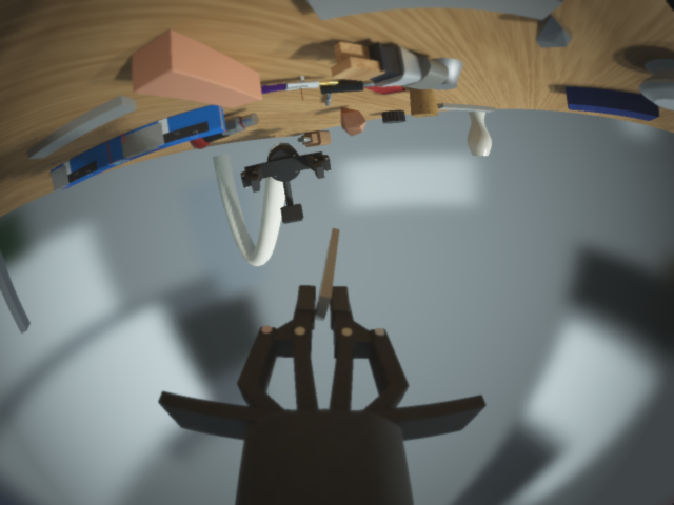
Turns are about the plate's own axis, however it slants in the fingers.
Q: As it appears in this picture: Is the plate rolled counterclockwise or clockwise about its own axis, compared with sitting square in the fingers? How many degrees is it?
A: Clockwise, 10°

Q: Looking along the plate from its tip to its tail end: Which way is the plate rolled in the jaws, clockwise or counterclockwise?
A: Counterclockwise

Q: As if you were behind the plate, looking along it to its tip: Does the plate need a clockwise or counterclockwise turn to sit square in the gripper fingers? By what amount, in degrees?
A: Counterclockwise, 10°
